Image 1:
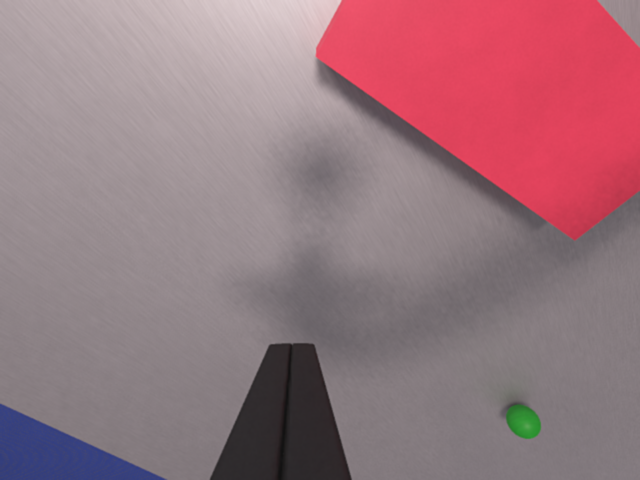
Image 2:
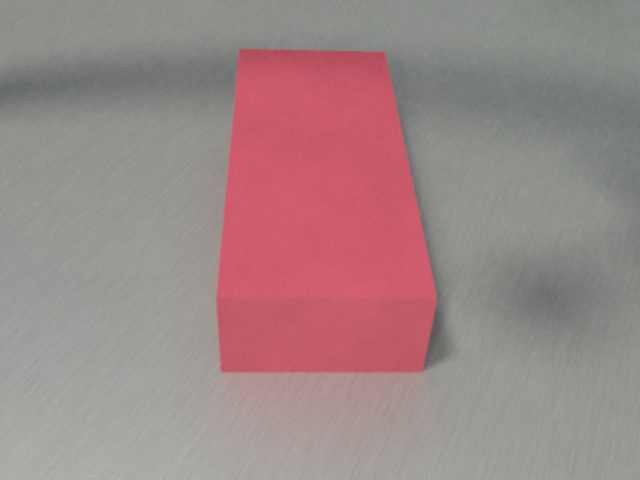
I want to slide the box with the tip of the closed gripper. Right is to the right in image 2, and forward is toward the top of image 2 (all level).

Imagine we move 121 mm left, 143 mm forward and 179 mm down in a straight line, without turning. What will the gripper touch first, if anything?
The box
